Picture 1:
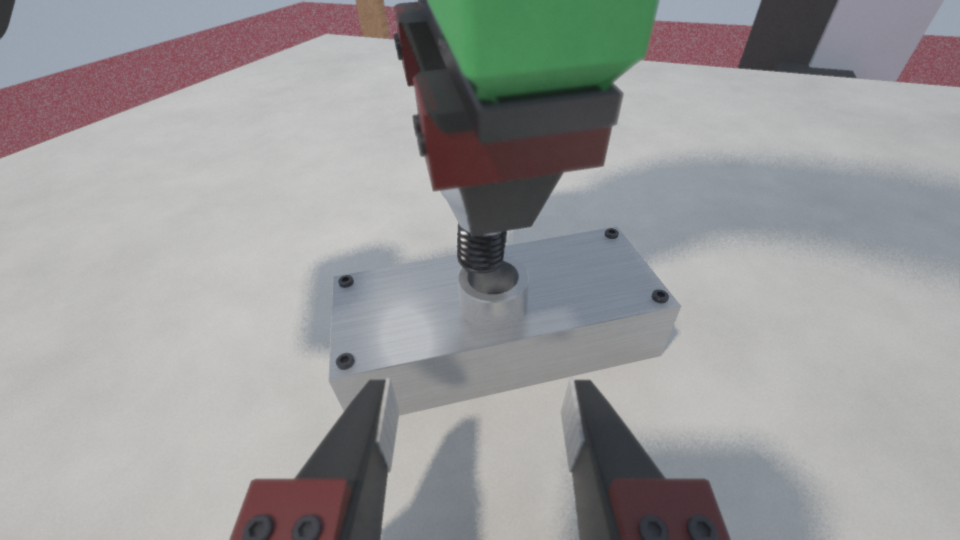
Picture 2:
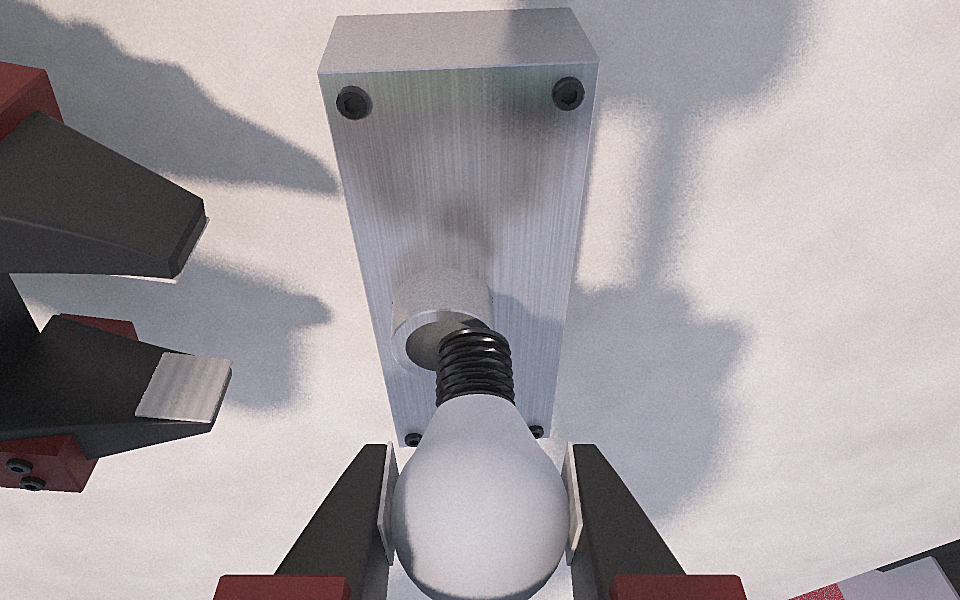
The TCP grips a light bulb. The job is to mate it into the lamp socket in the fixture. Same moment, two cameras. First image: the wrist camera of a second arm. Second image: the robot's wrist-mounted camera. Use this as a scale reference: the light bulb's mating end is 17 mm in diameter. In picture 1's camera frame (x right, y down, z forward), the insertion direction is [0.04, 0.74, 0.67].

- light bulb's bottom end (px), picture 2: [473, 347]
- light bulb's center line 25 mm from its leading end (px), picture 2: [477, 451]
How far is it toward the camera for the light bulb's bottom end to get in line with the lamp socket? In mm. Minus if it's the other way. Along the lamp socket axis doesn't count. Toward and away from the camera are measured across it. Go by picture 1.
6.0
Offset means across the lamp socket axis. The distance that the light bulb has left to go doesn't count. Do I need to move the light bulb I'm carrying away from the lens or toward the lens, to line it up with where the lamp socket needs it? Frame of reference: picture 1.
I need to move it toward the lens.
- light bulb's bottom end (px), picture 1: [480, 258]
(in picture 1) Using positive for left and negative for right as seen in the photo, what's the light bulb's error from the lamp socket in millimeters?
+4.3 mm
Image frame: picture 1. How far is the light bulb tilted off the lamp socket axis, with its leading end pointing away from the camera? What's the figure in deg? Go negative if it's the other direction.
0
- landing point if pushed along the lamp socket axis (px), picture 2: [472, 337]
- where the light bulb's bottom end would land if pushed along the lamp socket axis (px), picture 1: [480, 265]
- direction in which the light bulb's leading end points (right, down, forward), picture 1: [-0.06, 0.74, 0.67]
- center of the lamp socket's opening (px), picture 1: [492, 276]
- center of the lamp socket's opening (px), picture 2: [444, 347]
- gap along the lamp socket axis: 3.1 mm
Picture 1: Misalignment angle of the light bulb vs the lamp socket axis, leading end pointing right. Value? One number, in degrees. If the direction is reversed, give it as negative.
-6
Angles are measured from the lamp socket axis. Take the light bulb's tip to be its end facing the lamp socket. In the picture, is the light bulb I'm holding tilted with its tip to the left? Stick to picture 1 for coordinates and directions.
Yes
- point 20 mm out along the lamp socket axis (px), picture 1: [491, 230]
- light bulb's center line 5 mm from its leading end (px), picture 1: [480, 247]
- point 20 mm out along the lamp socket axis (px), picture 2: [445, 420]
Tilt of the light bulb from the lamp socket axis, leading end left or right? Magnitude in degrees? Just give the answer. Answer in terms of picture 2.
right, 1°
